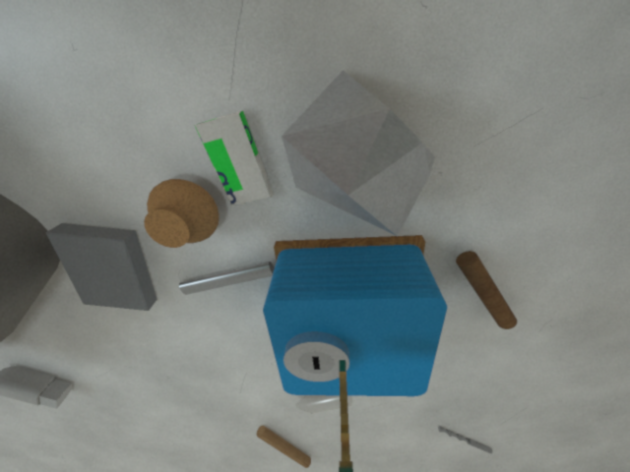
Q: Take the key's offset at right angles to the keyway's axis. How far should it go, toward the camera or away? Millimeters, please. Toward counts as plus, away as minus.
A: -13.7 mm
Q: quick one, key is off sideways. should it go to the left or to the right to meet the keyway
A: to the left
